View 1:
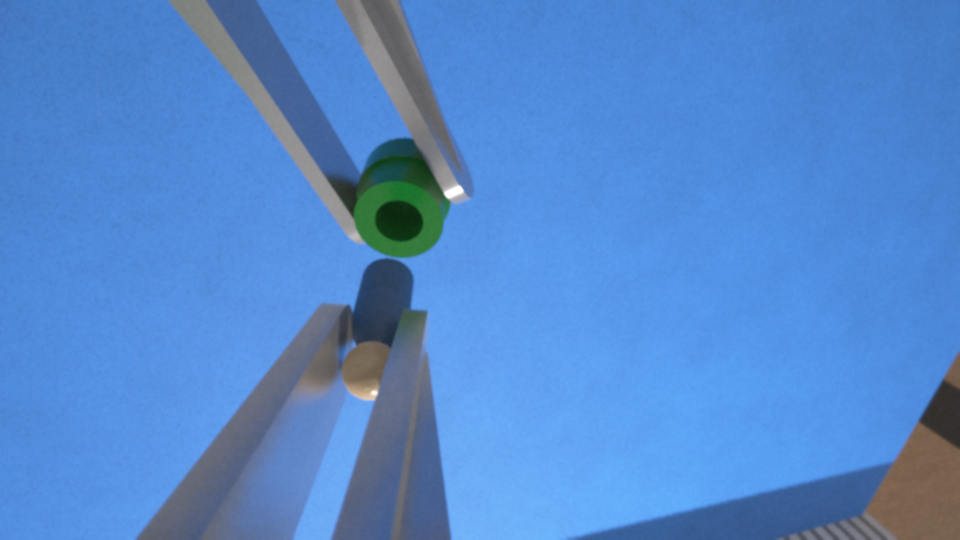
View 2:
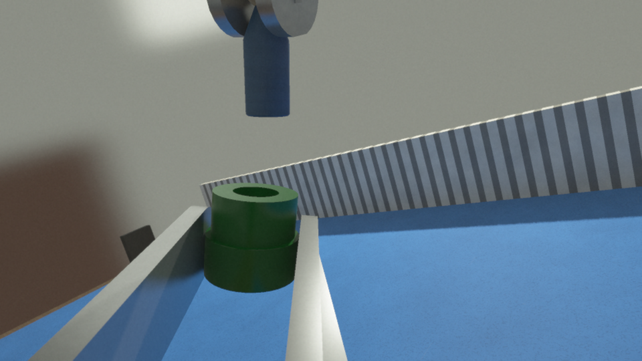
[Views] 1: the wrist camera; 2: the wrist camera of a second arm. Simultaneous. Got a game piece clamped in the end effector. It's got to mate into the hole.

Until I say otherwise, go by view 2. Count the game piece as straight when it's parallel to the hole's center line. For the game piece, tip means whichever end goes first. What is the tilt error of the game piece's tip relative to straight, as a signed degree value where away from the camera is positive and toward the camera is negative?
+4°
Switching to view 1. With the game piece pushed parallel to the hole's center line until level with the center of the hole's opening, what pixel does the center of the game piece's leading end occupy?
(398, 231)
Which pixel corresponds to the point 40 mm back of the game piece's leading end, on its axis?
(367, 388)
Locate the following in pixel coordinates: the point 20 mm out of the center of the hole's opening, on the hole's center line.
(390, 263)
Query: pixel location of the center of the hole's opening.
(399, 221)
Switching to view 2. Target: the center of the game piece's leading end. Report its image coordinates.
(268, 115)
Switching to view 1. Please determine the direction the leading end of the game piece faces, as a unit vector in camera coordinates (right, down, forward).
[-0.04, -0.51, 0.86]
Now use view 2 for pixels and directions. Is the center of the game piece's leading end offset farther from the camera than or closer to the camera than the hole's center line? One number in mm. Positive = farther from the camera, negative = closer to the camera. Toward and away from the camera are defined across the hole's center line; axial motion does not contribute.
+2
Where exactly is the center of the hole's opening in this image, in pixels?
(256, 191)
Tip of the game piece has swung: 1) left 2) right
2
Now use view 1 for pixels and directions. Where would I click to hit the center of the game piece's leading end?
(388, 279)
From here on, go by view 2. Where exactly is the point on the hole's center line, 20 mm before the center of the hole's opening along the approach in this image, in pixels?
(260, 124)
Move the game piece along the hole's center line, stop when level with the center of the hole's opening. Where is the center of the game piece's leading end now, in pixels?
(263, 190)
